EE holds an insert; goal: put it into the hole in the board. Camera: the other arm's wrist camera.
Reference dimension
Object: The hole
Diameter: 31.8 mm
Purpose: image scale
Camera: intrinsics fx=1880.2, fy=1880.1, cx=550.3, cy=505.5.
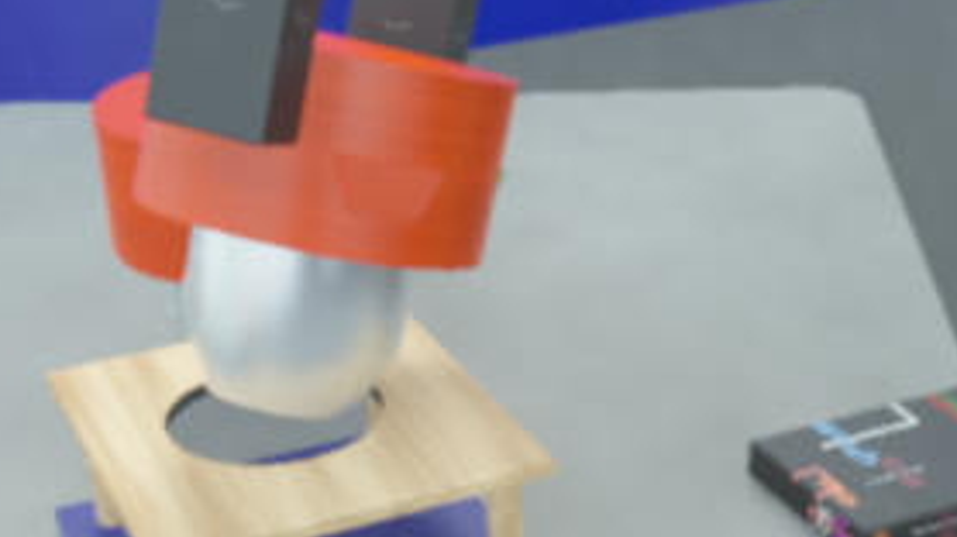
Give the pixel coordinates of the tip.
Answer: [279, 396]
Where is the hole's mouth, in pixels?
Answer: [274, 412]
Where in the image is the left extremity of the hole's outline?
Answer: [163, 423]
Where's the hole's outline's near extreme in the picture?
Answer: [280, 464]
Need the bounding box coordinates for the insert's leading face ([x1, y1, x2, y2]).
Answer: [206, 375, 352, 418]
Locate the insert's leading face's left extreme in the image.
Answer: [205, 384]
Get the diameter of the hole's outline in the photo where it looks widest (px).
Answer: 221
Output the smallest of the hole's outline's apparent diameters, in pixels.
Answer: 100
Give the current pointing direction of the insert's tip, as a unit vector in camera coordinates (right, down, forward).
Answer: [-0.21, 0.94, 0.25]
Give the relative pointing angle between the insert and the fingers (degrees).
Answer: 0
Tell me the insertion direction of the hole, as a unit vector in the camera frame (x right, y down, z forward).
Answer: [0.03, 0.86, 0.51]
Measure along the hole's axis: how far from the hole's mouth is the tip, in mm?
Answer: 4 mm
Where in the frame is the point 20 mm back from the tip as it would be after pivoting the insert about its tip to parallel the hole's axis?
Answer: [265, 266]
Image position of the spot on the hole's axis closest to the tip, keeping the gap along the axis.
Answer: [272, 388]
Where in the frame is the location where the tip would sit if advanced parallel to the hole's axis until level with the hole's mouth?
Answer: [282, 420]
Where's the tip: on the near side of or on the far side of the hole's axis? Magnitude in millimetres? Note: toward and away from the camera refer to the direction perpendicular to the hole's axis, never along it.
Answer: 3 mm to the near side
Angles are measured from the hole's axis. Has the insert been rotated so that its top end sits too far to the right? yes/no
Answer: yes
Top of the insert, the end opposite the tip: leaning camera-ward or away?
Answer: Away
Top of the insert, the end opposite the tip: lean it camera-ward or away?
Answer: Camera-ward
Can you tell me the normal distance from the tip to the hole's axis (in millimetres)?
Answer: 3
